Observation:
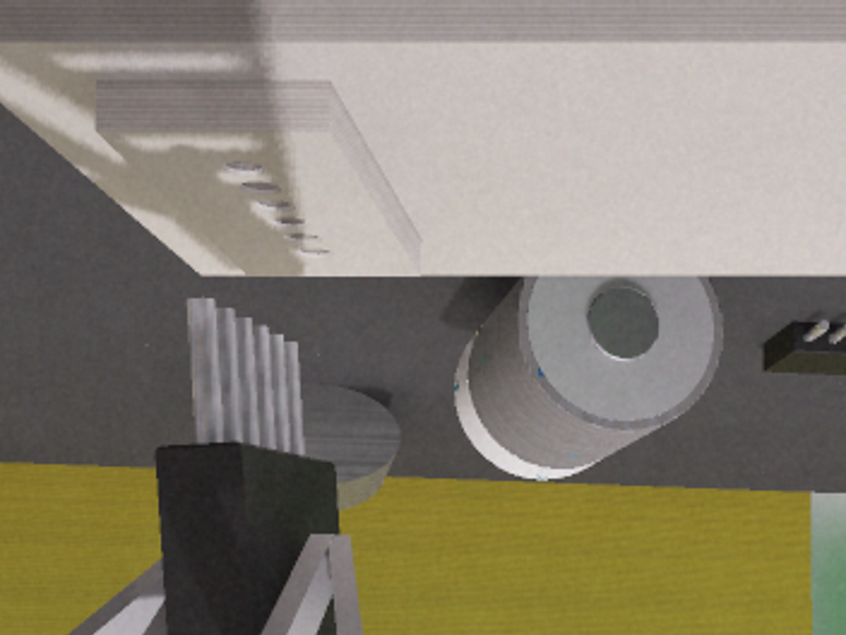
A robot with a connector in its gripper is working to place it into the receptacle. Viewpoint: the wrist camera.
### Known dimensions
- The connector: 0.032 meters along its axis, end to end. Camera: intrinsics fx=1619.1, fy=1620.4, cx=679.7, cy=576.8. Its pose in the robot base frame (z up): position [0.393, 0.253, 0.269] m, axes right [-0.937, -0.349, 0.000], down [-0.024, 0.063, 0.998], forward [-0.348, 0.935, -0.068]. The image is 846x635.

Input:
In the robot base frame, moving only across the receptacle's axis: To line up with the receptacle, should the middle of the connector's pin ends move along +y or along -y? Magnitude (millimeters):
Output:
+y, 11.6 mm
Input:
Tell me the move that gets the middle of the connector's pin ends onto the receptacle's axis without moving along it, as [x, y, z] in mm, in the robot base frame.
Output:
[-3.9, 11.6, 0.0]
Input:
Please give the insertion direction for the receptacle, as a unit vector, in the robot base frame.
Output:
[0.00, 0.00, -1.00]
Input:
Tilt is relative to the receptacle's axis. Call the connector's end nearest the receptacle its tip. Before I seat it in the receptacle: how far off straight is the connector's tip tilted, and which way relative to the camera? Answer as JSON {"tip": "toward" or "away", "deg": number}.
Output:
{"tip": "toward", "deg": 4}
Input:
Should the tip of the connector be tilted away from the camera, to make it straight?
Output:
Yes
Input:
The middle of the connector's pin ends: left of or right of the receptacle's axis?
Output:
Left
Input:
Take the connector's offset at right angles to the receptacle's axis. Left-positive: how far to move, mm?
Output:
-2.7 mm
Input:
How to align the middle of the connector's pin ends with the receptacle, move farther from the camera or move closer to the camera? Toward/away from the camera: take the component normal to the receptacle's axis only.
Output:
Farther
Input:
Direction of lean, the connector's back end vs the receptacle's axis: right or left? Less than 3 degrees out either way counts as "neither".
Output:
Right
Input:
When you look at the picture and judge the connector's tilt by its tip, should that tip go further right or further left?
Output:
The tip should go further right.
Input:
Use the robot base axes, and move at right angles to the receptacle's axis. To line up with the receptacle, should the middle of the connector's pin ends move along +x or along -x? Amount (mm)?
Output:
-x, 3.9 mm
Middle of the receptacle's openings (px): [282, 214]
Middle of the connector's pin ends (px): [247, 323]
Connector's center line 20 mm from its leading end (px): [263, 573]
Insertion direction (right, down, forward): [0.00, -1.00, 0.07]
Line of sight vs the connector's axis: 82 degrees
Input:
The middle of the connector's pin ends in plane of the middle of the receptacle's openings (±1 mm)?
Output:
No
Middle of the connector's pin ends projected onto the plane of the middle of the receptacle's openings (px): [250, 170]
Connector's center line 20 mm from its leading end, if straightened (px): [242, 573]
